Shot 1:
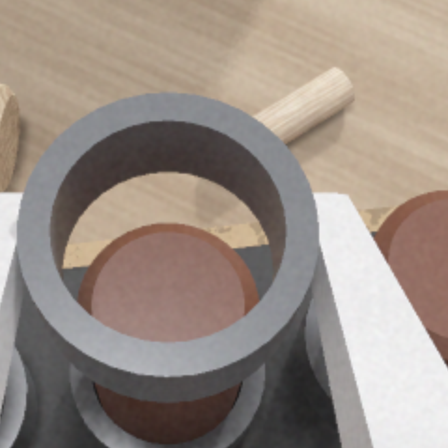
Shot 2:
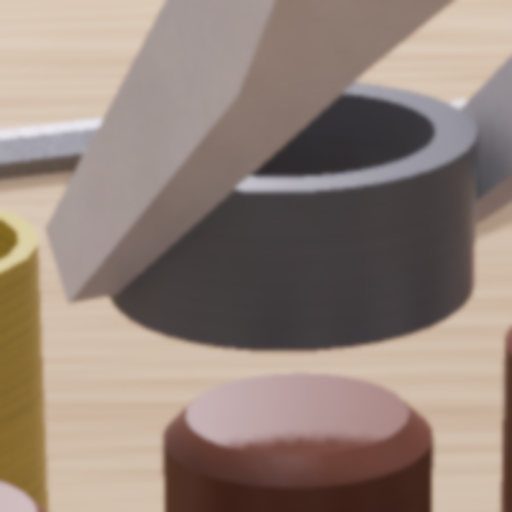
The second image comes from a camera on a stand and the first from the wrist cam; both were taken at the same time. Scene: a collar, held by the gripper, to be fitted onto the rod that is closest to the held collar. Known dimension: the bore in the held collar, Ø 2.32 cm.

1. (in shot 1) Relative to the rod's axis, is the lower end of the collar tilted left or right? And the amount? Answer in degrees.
0.2° right
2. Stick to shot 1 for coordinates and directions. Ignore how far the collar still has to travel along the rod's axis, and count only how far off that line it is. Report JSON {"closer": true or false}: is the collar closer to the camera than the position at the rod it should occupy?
{"closer": false}
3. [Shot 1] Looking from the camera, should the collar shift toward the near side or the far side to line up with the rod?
Near side
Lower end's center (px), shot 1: (168, 268)
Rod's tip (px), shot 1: (168, 303)
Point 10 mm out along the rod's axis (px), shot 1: (168, 278)
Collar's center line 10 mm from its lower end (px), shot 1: (168, 237)
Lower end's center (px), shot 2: (290, 288)
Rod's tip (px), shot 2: (297, 412)
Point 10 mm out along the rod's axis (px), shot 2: (296, 298)
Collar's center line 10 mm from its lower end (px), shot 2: (289, 171)
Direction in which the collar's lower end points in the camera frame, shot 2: [0.05, 0.91, 0.42]
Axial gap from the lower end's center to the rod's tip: 10.5 mm
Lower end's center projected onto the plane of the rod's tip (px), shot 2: (291, 409)
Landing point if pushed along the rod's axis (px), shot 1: (167, 296)
